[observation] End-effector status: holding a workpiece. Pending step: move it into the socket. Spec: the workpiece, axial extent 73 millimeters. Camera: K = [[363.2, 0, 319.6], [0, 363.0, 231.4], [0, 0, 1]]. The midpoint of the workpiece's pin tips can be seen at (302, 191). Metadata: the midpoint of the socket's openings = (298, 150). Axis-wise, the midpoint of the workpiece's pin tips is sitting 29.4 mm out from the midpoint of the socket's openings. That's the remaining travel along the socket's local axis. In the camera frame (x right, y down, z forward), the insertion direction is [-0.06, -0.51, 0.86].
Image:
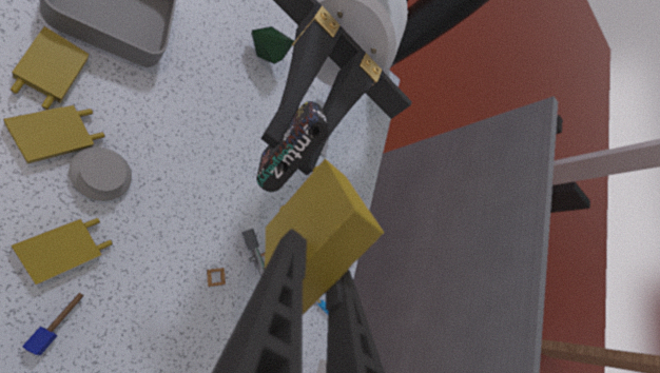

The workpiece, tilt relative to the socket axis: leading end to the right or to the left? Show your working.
Leading end at (302, 191)
50 mm back along its center line: (314, 237)
If it were straight, that would be at (305, 249)
The difference has a component of 9.6 px to the right
At about 2.81 px/mm, that's 9.6 / 2.81 = 3.4 mm
Its tail end leans asin(3.4 / 50) = 4° that way, so its leading end points to the left
Answer: left
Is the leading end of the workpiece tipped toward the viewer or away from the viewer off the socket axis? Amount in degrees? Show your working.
If it were straight, the workpiece would be seen about 24° from end-on
It's seen about 19° from end-on
Its tail end leans 24 - 19 = 5° toward the viewer, so its leading end points away from the viewer
Answer: away, 5 degrees
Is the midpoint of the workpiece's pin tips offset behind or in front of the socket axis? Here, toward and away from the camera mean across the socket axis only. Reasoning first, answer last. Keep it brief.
Leading end at (302, 191), socket at (298, 150)
Gap along the axis ≈ 29.4 mm
Pushed straight in, it lands at (300, 168)
Its miss has a component of 18.9 px away from the viewer
Scale that way ≈ 1.79 px/mm
Offset = 18.9 / 1.79 = 10.6 mm
Answer: behind
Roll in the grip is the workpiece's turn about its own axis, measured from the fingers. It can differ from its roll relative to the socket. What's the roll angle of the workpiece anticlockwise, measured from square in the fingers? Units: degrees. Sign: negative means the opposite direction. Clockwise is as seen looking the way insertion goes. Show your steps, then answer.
Across its leading end, its midline runs from (281, 214) to (323, 166)
Square in the fingers, that would run from (281, 214) to (323, 166)
So it's rolled about 0°
Answer: 0
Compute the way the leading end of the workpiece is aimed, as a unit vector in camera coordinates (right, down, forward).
[-0.13, -0.42, 0.90]
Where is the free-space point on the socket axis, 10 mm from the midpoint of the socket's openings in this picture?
(298, 156)
